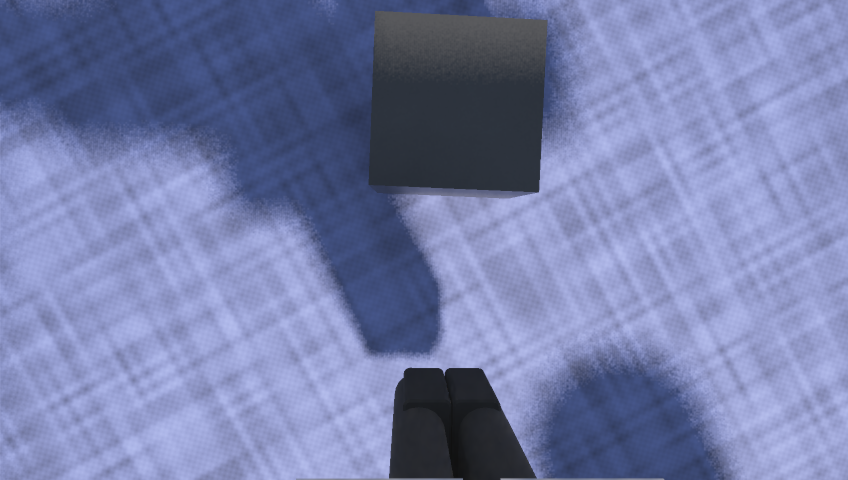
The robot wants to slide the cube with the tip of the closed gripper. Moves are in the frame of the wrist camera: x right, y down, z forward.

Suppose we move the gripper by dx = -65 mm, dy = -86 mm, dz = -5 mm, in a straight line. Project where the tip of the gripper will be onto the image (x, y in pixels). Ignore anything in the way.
[178, 74]

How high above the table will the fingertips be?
33 mm

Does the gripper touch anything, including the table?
No.
